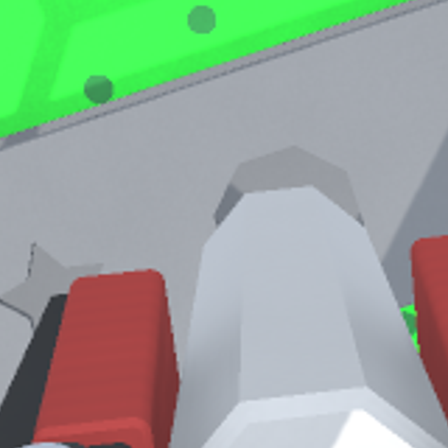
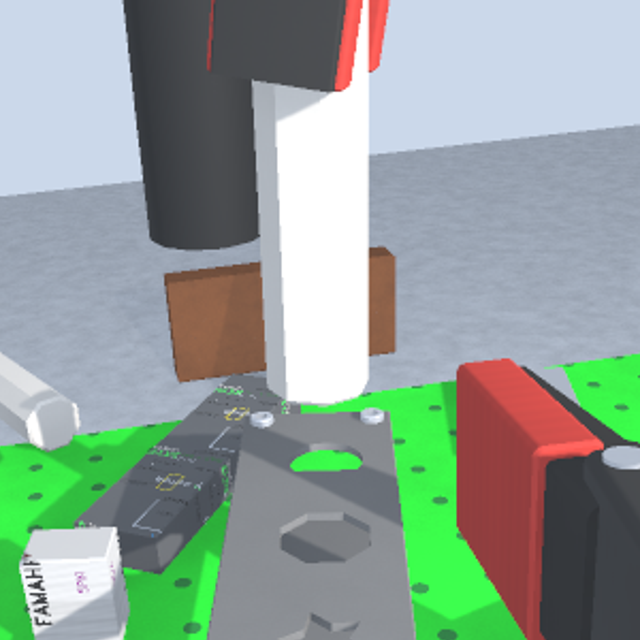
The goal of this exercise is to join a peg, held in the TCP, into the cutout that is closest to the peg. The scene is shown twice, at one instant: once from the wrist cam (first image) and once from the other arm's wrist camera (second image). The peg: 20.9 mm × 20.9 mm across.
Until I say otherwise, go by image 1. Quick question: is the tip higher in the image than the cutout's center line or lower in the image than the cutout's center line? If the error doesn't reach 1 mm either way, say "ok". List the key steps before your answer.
Tip at (288, 267), cutout at (289, 220)
Gap along the axis ≈ 39.2 mm
Pushed straight in, it lands at (289, 220)
Its miss has a component of 0.0 px toward the top of the picture
Scale that way ≈ 6.37 px/mm
Offset = 0.0 / 6.37 = 0.0 mm
Answer: ok
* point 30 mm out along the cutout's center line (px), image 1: (288, 255)
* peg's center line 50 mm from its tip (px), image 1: (299, 365)
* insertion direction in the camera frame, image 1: [-0.06, -0.23, 0.97]
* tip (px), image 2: (318, 388)
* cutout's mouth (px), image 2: (324, 536)
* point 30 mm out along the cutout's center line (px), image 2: (319, 425)
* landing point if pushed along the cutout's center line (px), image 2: (324, 536)
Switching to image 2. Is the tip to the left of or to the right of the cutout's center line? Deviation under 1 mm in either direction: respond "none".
none
